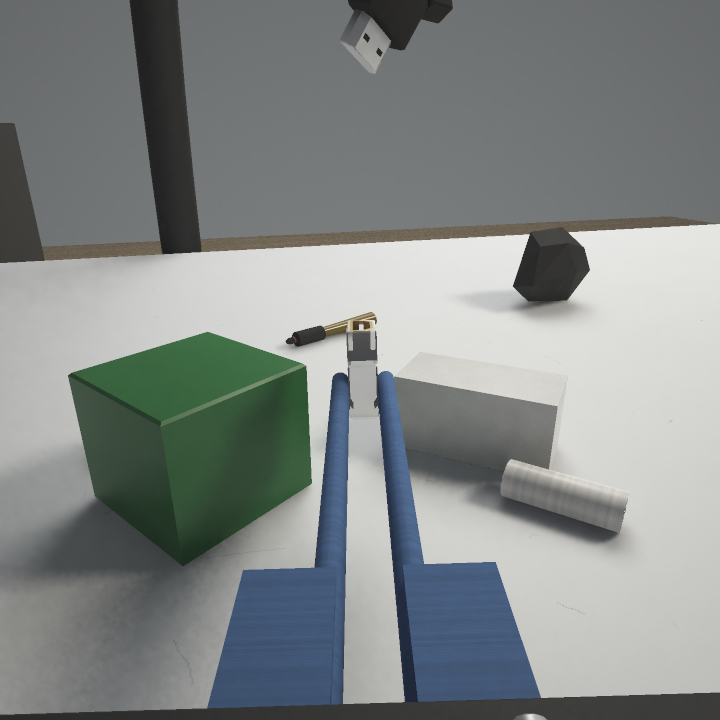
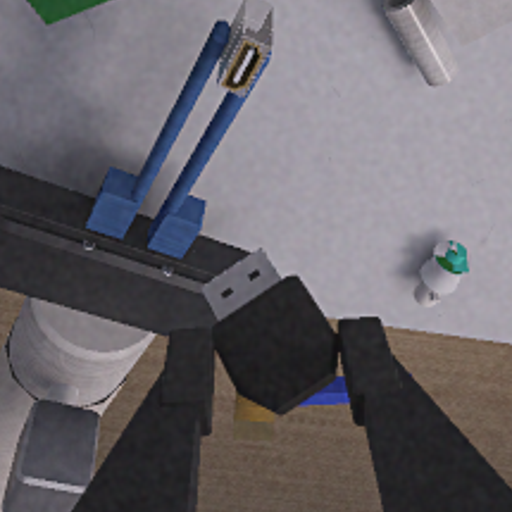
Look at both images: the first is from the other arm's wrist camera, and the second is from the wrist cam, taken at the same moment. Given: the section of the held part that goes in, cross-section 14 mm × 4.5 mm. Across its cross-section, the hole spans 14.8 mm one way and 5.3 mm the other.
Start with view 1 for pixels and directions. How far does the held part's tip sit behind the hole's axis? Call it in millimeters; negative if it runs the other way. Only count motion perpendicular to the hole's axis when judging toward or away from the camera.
-1
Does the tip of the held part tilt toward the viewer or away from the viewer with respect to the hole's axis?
toward
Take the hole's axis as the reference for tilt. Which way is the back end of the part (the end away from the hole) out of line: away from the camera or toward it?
Away from the camera
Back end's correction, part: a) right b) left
b
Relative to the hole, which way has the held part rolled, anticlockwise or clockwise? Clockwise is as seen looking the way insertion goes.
clockwise
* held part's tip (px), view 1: (359, 58)
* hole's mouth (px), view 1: (361, 325)
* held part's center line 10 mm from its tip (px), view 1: (378, 23)
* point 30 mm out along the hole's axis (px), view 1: (357, 224)
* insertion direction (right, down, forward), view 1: [0.03, 0.97, 0.25]
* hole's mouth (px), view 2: (243, 67)
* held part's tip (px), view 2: (234, 270)
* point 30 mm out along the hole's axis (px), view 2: (237, 131)
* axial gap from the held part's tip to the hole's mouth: 74 mm
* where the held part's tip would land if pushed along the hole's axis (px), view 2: (249, 72)
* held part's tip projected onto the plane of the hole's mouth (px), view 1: (367, 325)
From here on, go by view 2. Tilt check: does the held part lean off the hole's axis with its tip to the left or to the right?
left
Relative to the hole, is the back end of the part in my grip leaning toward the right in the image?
Yes
